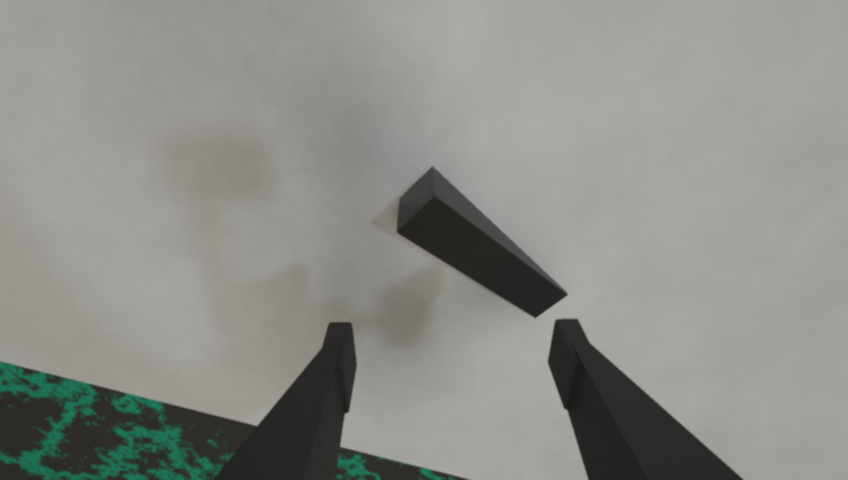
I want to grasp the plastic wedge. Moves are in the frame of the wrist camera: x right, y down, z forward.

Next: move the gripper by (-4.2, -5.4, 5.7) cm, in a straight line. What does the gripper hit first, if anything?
The plastic wedge

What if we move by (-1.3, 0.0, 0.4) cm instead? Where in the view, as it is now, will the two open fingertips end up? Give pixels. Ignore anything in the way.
(320, 341) and (511, 338)

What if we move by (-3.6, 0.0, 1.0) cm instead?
(259, 339) and (443, 336)

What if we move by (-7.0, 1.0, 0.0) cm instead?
(146, 373) and (342, 370)

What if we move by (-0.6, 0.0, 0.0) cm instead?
(336, 344) and (531, 341)
